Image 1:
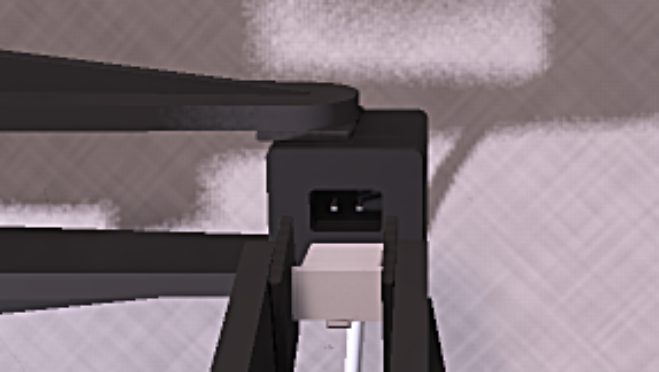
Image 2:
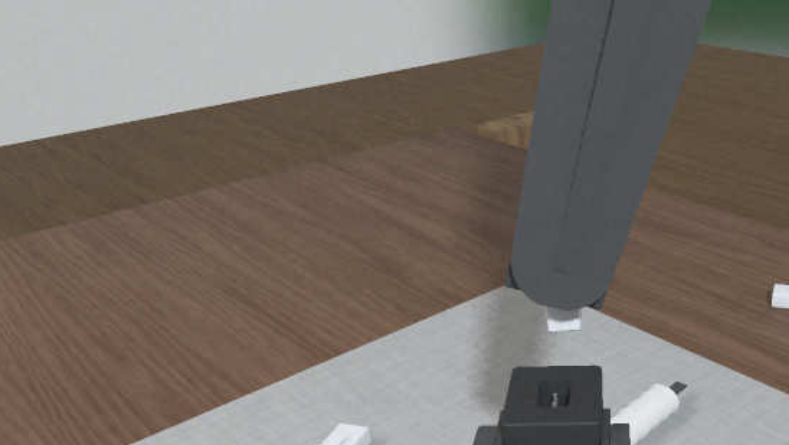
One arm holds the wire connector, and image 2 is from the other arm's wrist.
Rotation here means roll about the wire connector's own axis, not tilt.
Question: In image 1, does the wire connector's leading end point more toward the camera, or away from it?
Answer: away

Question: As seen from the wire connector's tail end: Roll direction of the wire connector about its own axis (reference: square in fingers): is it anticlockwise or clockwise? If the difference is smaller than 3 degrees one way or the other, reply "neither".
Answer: neither
